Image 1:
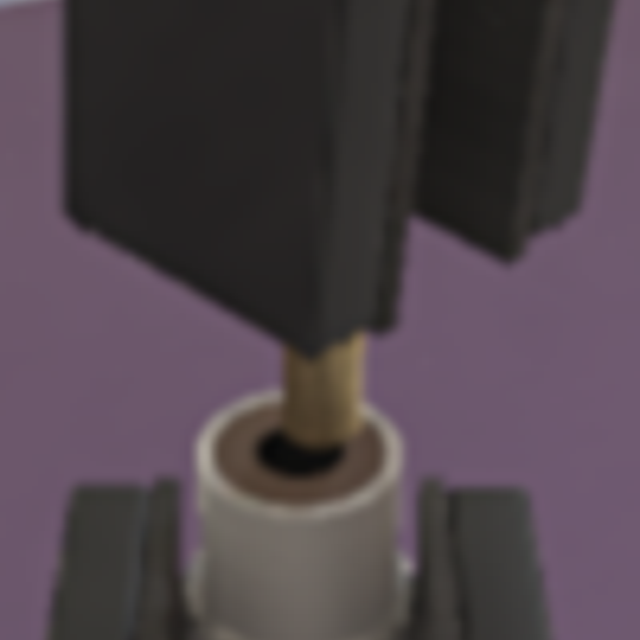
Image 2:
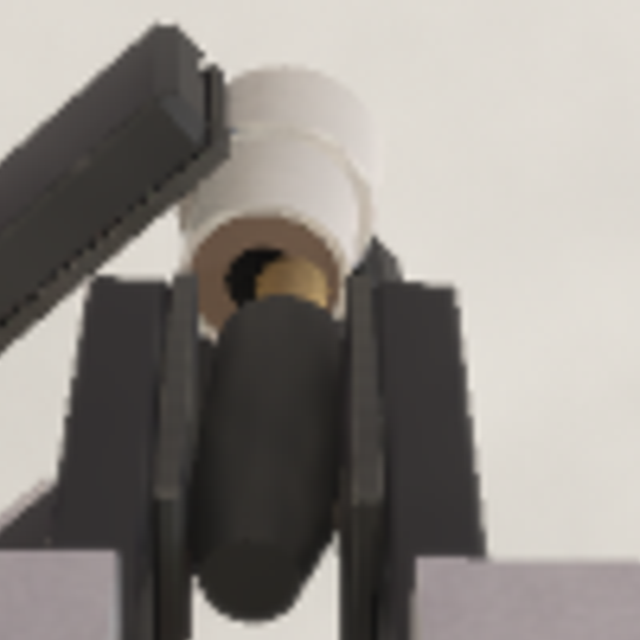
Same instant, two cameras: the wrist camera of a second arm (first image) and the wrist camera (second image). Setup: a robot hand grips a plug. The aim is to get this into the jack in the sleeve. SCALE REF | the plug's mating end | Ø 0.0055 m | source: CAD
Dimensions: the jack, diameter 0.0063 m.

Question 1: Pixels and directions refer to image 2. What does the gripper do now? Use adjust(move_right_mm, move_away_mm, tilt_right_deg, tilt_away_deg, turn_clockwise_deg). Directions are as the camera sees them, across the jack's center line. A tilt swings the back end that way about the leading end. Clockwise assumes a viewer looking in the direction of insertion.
adjust(-2.3, 0.4, 0, 0, 0)

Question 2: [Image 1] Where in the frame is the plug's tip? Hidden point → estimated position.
(320, 430)

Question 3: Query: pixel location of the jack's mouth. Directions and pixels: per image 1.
(299, 451)

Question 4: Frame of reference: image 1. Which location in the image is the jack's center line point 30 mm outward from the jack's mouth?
(300, 49)

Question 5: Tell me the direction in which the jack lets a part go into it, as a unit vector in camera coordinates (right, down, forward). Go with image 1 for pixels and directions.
[-0.01, 0.75, 0.66]

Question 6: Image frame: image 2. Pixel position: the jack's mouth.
(264, 281)

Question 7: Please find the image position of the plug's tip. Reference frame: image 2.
(293, 284)

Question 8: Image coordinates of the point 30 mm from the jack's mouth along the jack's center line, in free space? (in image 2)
(229, 491)

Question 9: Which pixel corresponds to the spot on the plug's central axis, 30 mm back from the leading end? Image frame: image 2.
(263, 494)

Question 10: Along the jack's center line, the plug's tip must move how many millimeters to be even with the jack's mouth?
0 mm

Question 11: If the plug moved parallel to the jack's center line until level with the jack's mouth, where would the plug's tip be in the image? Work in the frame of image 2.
(294, 281)

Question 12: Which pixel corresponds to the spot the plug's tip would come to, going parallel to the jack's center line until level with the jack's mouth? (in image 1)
(320, 434)

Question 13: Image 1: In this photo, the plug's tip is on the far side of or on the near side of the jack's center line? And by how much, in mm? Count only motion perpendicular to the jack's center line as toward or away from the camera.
far side, 2 mm
